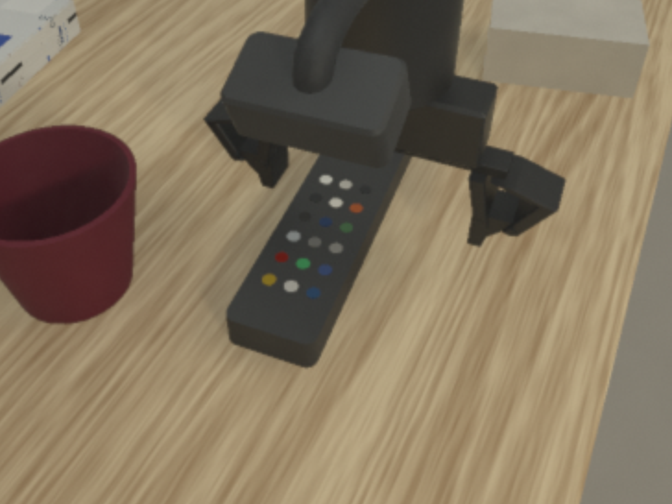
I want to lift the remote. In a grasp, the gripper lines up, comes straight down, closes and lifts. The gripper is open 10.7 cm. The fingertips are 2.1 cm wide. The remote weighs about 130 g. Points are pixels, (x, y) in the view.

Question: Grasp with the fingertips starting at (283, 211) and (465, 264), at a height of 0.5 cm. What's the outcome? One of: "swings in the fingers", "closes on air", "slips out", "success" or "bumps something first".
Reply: success
